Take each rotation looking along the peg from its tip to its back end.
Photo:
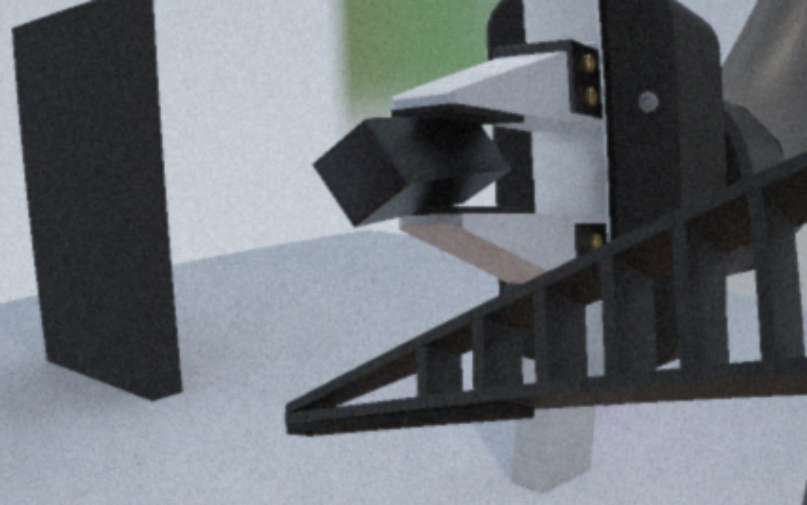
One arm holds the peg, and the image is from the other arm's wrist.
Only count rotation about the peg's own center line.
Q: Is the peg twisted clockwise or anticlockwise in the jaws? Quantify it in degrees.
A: Anticlockwise, 31 deg
